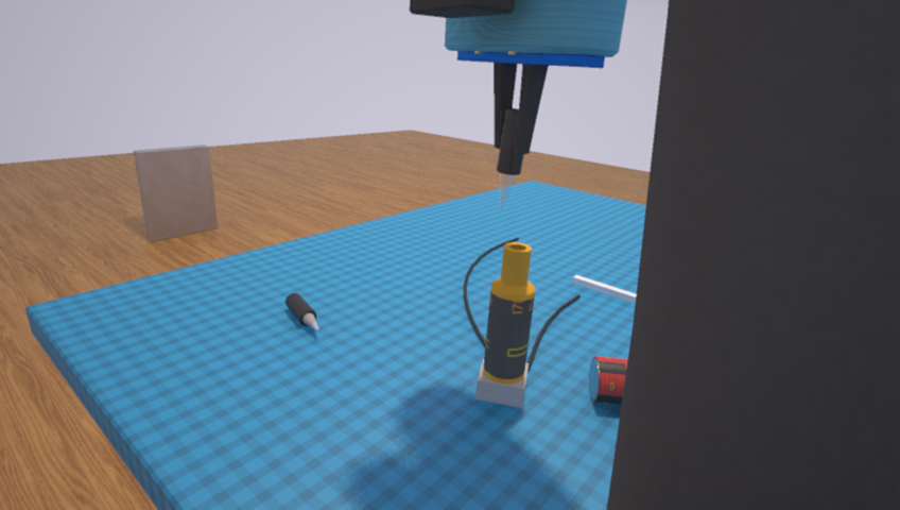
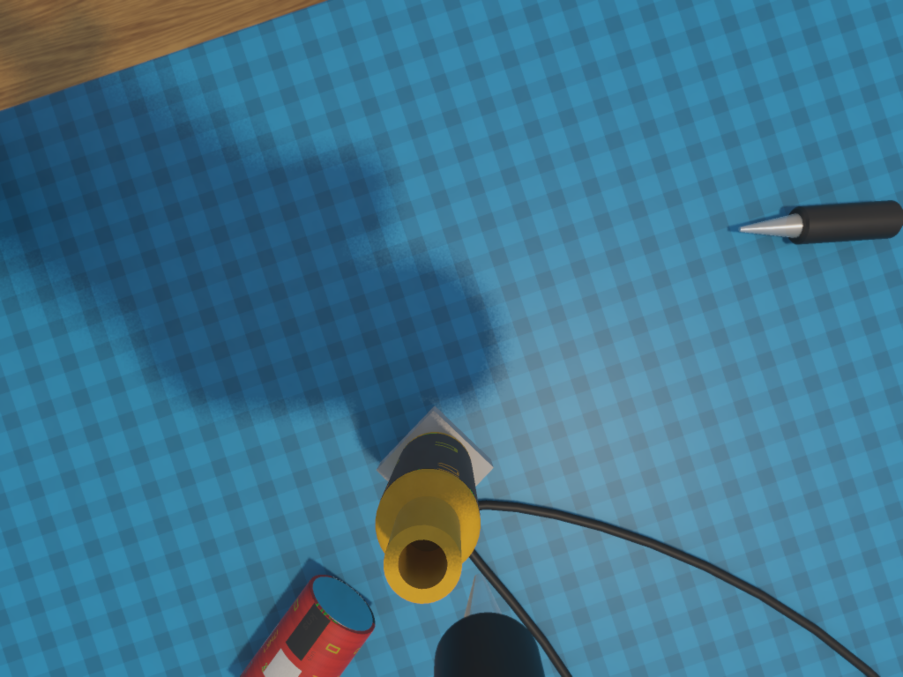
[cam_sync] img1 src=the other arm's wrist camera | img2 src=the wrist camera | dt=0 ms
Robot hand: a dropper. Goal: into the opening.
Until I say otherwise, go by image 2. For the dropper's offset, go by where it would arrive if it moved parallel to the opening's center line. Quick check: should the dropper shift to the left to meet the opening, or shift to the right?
It should shift to the left.
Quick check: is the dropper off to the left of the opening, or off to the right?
It's off to the right.
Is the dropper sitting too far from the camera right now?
No
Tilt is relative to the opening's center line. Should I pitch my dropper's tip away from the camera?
Yes.
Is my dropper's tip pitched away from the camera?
No.
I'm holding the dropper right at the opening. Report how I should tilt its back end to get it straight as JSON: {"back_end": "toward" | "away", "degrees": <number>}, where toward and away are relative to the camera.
{"back_end": "toward", "degrees": 5.4}
